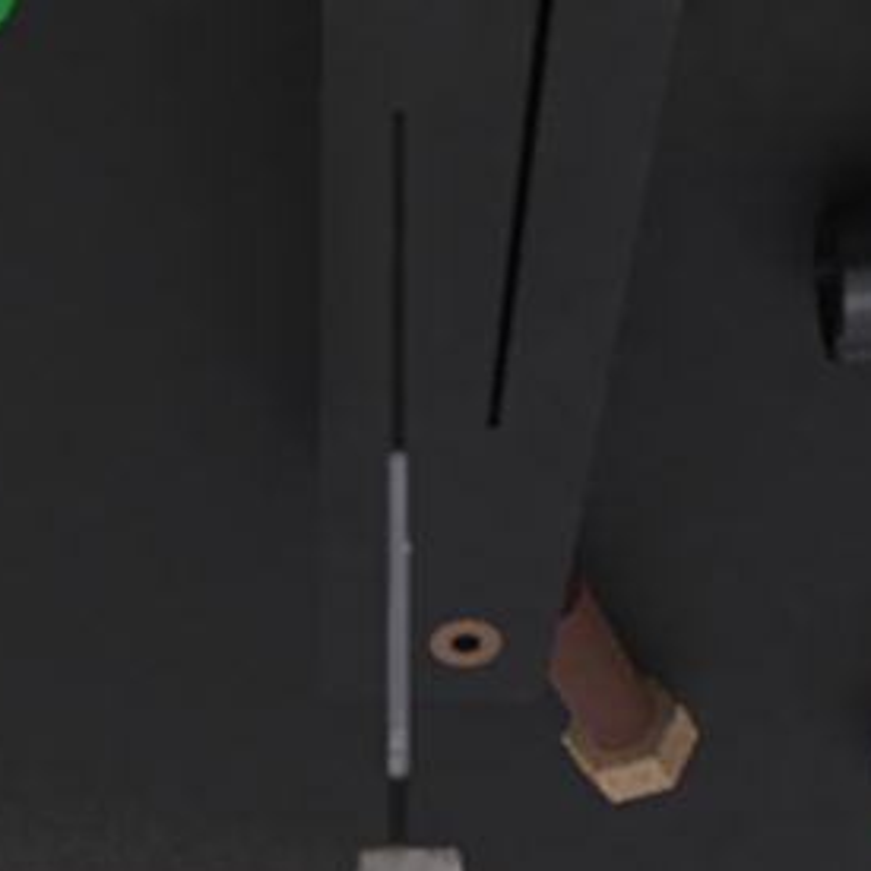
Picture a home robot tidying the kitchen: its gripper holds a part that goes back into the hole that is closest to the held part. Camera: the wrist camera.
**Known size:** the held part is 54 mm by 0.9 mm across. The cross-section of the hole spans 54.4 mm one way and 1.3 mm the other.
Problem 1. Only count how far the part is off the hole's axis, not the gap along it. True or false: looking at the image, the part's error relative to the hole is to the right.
False
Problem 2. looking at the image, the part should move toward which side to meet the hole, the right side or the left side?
the right side
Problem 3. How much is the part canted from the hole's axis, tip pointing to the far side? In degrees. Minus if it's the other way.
-4
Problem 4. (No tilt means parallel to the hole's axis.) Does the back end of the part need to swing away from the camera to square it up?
No
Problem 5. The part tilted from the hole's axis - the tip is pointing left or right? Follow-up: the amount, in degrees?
Right, 1 deg
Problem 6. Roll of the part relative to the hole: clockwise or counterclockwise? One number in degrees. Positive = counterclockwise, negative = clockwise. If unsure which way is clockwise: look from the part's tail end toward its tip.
3
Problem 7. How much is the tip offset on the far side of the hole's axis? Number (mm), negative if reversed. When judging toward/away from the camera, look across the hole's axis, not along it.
5.8
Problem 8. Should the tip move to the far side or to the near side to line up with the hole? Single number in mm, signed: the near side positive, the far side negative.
5.8
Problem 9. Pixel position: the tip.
(400, 384)
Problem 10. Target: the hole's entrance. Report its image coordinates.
(521, 197)
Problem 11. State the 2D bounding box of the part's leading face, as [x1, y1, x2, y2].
[392, 126, 406, 569]
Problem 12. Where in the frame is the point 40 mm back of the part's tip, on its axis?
(400, 794)
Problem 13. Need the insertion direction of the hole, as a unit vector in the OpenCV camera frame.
[-0.01, -0.82, 0.57]
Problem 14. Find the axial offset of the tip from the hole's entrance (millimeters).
16.3 mm
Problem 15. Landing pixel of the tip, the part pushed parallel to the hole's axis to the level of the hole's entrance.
(398, 261)
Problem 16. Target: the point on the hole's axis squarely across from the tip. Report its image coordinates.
(532, 321)
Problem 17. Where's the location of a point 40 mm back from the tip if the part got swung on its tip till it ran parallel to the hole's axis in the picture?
(406, 772)
